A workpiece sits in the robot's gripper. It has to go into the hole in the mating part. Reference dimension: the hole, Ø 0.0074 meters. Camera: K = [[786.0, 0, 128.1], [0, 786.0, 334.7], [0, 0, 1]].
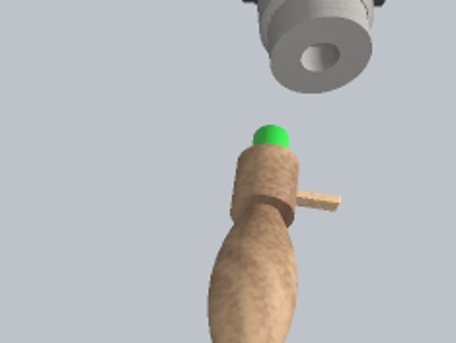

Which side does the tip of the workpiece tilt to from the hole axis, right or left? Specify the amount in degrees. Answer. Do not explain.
right, 9 degrees
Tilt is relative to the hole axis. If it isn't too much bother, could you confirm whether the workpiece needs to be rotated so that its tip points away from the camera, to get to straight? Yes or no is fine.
No
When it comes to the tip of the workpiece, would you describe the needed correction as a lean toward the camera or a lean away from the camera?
Toward
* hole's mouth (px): (320, 57)
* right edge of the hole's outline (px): (339, 53)
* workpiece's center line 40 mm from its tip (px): (249, 319)
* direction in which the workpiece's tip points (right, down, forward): [0.18, -0.87, 0.46]
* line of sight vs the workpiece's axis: 47 degrees
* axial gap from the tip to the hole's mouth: 17.7 mm
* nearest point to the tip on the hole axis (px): (329, 126)
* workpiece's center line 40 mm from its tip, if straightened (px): (287, 323)
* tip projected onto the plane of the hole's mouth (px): (265, 68)
